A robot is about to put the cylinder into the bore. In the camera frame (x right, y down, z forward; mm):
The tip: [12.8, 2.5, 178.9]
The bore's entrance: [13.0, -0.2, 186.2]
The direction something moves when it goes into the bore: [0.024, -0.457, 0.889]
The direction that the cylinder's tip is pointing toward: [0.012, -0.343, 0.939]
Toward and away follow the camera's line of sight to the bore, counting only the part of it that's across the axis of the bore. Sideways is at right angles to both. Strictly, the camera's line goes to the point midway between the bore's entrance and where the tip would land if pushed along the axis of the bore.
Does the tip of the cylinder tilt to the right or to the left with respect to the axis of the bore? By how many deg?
Left, 1.4 degrees

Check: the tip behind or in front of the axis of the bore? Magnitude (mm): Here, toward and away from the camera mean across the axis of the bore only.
In front, 0.9 mm

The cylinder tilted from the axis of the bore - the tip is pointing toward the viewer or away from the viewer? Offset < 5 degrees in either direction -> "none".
Away

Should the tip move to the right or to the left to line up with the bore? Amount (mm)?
Left, 0.1 mm
